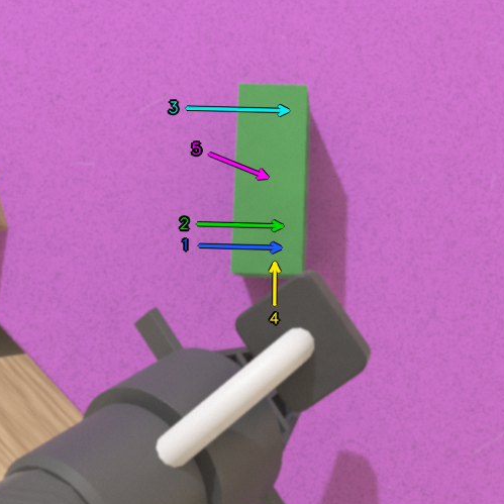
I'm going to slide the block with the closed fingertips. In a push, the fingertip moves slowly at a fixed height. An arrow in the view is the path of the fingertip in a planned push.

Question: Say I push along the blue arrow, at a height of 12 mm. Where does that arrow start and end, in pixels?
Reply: From (199, 245) to (280, 247)

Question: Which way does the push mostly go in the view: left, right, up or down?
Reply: right

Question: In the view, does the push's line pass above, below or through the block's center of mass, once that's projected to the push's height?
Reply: Below it

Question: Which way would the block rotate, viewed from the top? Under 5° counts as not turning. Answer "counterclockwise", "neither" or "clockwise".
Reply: counterclockwise
